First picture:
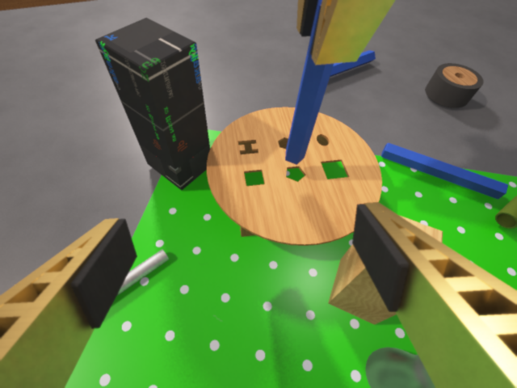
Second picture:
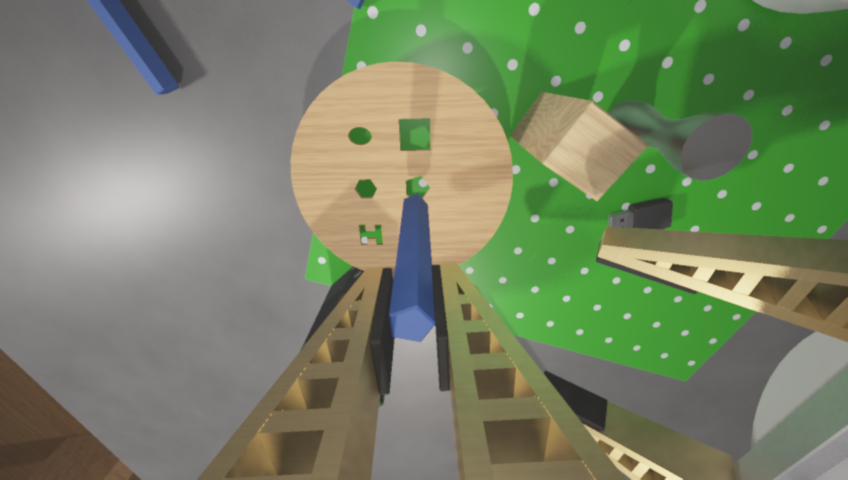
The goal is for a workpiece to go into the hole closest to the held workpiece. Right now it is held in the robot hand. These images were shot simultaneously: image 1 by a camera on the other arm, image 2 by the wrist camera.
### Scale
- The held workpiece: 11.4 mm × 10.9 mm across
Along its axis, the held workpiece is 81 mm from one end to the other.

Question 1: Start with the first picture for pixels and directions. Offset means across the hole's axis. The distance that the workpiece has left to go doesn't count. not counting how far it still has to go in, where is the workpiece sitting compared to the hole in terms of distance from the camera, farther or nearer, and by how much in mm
nearer, 1.0 mm
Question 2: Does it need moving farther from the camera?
Yes.
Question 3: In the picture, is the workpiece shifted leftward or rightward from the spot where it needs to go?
It's shifted leftward.
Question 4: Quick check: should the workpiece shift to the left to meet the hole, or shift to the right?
It should shift to the right.
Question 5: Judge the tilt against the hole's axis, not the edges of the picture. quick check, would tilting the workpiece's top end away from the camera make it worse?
no
